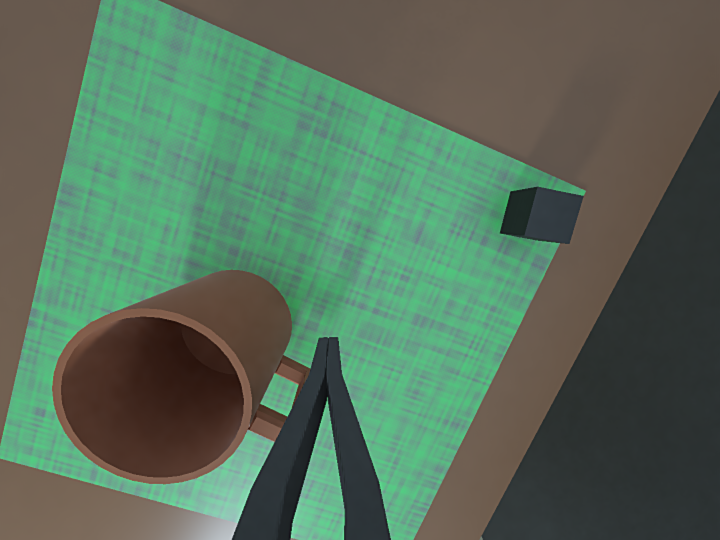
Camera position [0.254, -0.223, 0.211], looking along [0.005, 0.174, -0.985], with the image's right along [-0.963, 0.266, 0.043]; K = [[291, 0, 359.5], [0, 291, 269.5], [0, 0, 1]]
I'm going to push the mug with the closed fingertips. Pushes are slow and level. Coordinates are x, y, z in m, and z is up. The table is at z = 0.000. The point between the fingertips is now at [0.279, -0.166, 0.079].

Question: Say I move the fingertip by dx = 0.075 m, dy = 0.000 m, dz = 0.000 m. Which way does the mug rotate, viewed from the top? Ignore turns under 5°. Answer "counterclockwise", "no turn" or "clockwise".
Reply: no turn

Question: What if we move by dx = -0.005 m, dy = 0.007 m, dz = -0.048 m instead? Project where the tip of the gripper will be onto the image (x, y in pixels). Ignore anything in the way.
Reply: [344, 325]

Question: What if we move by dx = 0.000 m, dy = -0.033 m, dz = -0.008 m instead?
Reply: [311, 283]

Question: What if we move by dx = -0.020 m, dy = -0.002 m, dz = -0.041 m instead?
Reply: [363, 310]

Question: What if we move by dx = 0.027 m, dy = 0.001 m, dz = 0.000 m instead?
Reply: [276, 367]
